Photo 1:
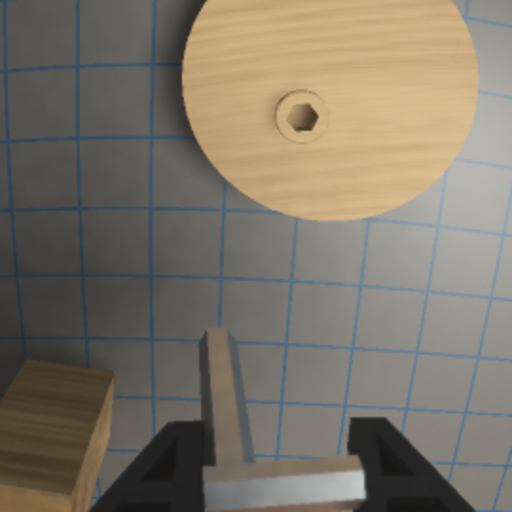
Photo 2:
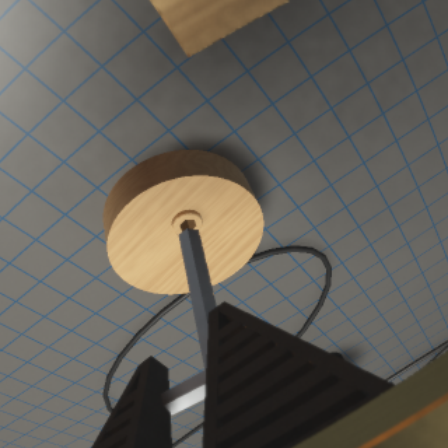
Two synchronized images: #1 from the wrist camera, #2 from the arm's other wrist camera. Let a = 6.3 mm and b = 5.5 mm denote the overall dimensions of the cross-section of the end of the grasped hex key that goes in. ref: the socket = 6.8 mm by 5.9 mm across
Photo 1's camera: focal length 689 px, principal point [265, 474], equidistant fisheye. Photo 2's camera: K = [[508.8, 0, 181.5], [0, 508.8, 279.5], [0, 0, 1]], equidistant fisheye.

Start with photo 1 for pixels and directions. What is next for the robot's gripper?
Tilt the grasped hex key's rear end 5° left, pivoting on its leading end. Turn it 4° counterclockwise, as seen from its rear end. Move the grasped hex key 1.64 cm right and 3.27 cm toward the top of the picture. Then push it straight in.
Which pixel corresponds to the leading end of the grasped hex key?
[217, 342]
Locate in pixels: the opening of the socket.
[302, 117]
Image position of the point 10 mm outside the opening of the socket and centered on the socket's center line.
[306, 122]
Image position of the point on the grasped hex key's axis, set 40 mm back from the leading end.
[231, 482]
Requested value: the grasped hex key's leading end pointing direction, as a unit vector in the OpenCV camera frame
[-0.10, -0.57, 0.81]
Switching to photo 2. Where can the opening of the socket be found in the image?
[188, 225]
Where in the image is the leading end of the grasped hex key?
[189, 235]
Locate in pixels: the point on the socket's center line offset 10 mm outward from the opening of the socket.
[194, 244]
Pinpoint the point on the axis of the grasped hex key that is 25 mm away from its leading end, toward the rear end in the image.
[206, 312]
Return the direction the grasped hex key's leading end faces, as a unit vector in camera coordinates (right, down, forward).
[-0.14, -0.77, 0.62]
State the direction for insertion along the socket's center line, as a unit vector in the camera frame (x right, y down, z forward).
[-0.20, -0.73, 0.65]
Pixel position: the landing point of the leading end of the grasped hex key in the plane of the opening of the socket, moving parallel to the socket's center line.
[161, 148]
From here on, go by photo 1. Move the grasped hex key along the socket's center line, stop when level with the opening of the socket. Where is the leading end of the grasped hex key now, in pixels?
[225, 264]
